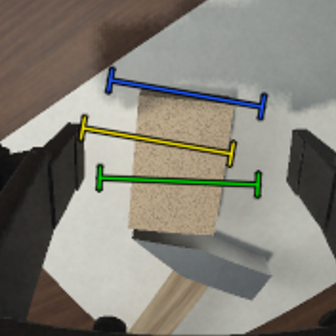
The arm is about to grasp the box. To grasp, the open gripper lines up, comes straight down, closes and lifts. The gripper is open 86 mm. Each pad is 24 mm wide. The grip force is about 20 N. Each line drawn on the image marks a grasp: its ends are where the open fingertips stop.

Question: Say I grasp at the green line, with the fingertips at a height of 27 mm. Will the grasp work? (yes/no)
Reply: no
